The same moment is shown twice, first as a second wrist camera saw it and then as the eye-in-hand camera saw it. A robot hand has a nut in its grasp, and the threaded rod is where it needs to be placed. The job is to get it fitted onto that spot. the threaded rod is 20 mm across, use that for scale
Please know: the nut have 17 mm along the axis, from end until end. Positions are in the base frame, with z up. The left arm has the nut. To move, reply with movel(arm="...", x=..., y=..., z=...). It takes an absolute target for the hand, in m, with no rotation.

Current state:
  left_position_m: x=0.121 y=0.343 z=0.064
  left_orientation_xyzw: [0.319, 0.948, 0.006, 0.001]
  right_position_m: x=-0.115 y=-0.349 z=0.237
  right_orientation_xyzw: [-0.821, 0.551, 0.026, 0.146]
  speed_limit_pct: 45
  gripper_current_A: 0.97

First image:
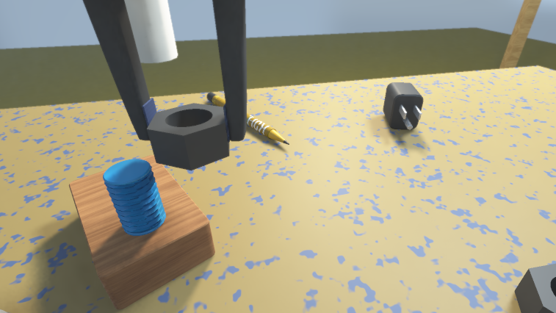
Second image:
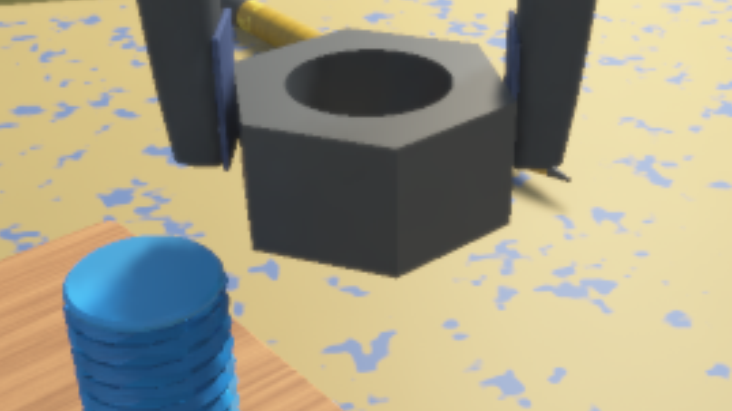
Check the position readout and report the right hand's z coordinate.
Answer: 0.237 m
